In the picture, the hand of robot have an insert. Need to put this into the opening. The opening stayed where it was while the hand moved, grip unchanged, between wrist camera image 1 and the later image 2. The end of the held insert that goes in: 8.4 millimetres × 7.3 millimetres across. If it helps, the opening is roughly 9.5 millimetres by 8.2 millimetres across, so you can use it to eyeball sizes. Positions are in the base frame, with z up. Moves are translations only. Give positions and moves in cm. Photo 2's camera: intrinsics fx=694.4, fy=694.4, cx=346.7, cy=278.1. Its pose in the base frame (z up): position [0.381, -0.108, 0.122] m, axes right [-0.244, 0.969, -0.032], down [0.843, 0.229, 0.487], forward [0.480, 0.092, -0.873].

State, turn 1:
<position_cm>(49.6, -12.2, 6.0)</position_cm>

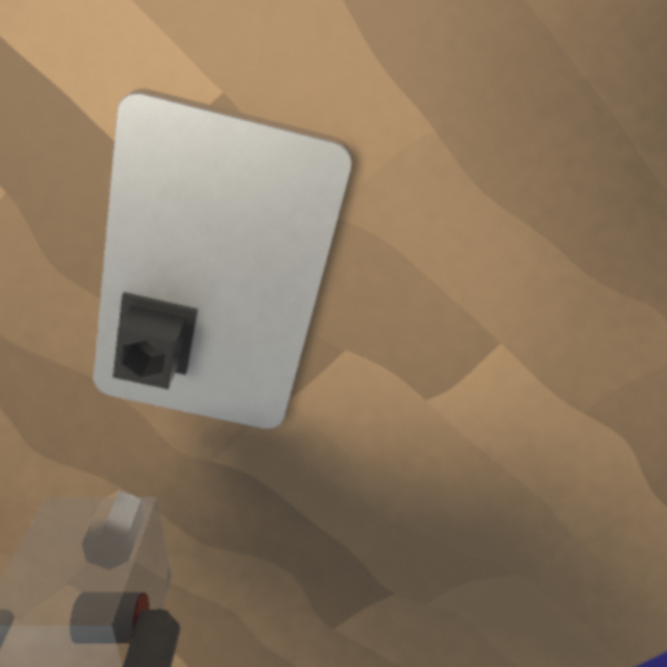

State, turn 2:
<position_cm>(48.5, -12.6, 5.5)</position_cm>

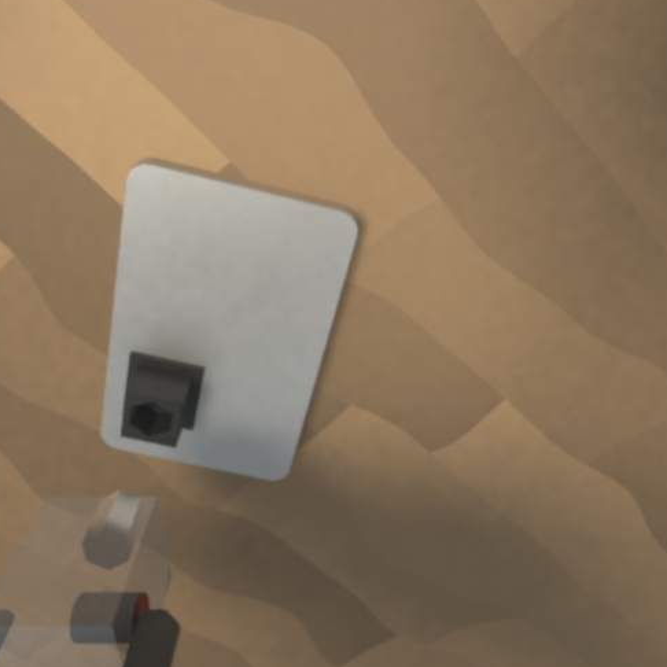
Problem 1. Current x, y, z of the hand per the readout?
(48.5, -12.6, 5.5)

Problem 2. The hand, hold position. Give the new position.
(48.5, -12.6, 5.5)
